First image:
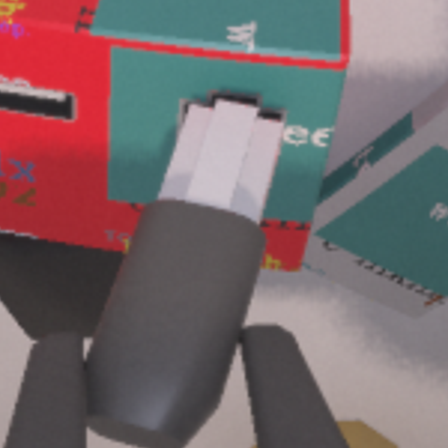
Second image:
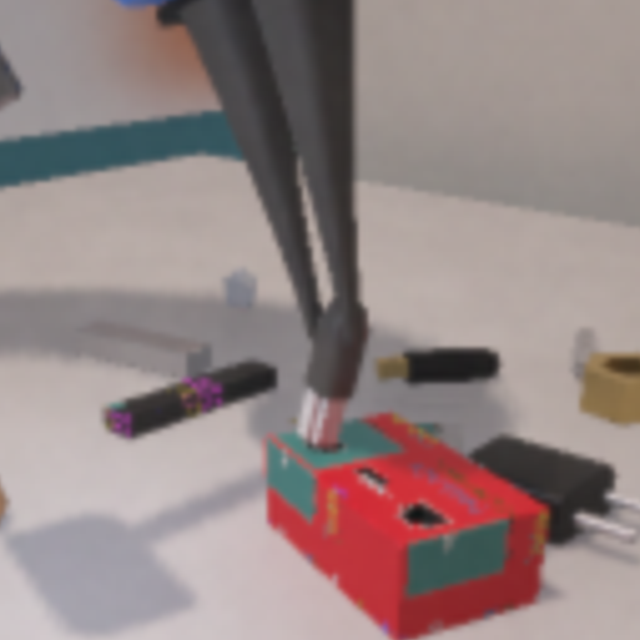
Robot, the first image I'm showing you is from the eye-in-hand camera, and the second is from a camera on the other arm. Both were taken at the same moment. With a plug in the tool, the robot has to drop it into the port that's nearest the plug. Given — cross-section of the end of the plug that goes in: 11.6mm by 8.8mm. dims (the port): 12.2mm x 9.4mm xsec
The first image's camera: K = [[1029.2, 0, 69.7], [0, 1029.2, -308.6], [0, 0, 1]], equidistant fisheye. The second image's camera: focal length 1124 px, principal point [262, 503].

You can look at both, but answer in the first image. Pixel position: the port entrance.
[230, 127]
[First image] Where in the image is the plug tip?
[235, 127]
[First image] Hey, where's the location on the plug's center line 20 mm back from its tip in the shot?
[192, 265]
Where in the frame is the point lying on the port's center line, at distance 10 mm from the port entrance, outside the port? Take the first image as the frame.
[222, 186]
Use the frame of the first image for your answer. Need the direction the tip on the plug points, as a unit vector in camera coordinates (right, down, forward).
[0.34, -0.52, 0.79]
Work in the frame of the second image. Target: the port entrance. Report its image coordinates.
[326, 443]
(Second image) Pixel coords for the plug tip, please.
[317, 436]
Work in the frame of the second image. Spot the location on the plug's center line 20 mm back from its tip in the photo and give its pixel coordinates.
[332, 374]
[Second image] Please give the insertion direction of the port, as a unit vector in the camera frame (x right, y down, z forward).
[0.02, 0.89, 0.45]
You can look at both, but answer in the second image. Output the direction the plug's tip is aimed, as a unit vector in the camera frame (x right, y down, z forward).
[-0.19, 0.86, 0.48]
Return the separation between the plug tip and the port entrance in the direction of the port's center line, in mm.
3
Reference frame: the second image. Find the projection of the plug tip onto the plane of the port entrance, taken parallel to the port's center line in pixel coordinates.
[317, 444]
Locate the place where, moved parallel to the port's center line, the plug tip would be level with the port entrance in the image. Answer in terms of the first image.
[237, 112]
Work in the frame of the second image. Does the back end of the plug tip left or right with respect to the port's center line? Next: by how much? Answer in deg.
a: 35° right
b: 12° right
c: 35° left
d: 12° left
b
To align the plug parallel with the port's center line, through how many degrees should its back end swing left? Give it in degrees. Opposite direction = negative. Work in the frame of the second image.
12
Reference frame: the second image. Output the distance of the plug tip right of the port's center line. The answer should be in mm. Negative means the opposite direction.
-3
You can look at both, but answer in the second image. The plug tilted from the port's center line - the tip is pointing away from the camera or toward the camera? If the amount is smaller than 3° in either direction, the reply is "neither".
neither
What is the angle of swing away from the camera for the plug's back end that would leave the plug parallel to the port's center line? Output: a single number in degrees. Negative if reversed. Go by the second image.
2
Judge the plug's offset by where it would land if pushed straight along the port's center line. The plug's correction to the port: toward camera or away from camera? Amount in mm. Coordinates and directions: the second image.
Away from camera, 1 mm.
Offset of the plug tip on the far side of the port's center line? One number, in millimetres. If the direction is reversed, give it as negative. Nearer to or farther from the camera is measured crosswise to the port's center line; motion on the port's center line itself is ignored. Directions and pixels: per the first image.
-3
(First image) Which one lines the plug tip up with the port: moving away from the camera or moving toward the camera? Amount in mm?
3 mm away
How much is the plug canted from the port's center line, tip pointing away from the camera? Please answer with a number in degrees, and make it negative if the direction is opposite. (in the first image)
-10
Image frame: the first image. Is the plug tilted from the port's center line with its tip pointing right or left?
right
